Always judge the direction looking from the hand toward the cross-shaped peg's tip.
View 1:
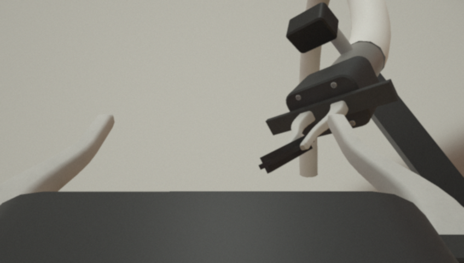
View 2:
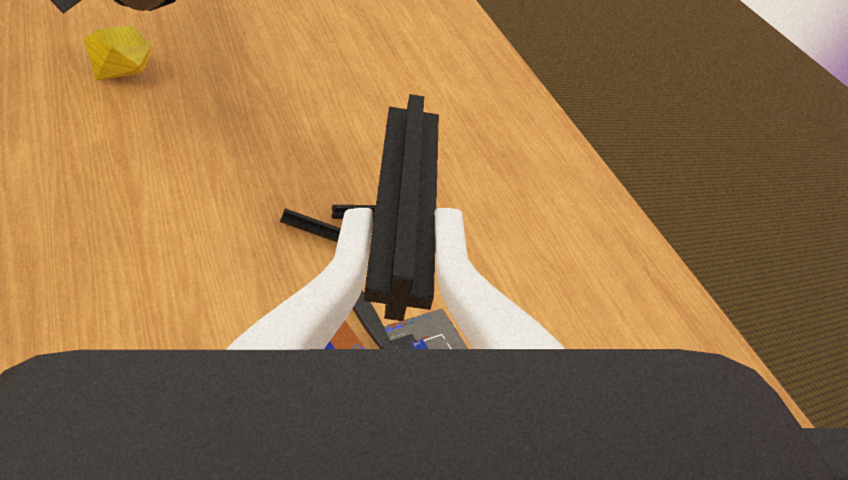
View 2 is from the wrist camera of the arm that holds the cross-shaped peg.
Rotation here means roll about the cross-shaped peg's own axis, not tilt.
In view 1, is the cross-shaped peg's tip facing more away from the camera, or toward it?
Toward
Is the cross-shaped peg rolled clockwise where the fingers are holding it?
Yes
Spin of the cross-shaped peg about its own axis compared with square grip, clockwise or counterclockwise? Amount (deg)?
Clockwise, 10 degrees
